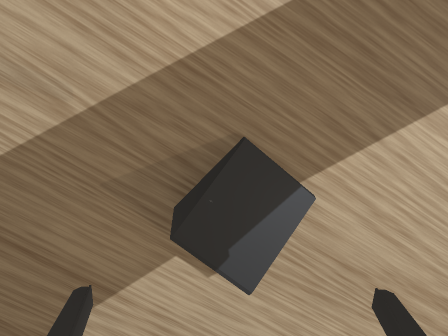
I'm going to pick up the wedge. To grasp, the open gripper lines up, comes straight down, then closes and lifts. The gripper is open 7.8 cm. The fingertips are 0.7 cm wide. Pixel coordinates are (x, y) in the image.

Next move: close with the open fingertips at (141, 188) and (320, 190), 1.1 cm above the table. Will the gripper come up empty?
Yes
